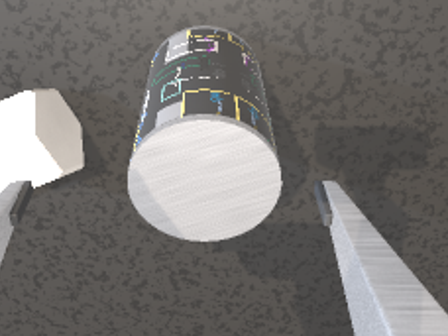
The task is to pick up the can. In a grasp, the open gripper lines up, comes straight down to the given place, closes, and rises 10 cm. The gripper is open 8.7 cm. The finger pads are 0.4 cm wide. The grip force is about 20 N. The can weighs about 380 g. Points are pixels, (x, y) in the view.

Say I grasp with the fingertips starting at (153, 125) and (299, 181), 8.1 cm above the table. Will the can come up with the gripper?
No
